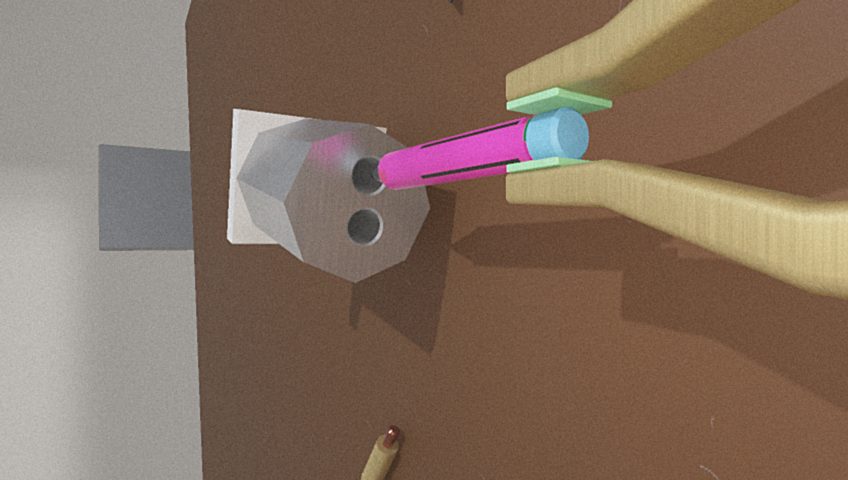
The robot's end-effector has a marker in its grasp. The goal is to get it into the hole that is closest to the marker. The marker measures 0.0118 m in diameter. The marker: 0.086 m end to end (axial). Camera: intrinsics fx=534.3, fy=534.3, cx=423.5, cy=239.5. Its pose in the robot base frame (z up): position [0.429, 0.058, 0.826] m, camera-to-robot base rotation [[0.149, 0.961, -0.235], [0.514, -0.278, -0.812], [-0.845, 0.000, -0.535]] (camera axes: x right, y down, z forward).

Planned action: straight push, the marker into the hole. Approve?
No. Tilt the marker's tail end 13° toward the bottom of the picture, pivoting on its leading end. Then slide it straight in.

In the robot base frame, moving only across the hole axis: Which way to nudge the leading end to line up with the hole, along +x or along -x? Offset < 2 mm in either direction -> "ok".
ok

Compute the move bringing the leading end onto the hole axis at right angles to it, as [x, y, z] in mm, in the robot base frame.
[0.2, -0.1, -0.3]

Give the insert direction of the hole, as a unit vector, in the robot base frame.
[-0.48, -0.88, 0.00]

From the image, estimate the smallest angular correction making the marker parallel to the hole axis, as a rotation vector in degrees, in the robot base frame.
[2, -1, -13]
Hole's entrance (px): x=370, y=175
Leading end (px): x=371, y=175
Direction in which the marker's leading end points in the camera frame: [-0.56, 0.00, 0.83]
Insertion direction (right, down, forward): [-0.52, -0.22, 0.82]
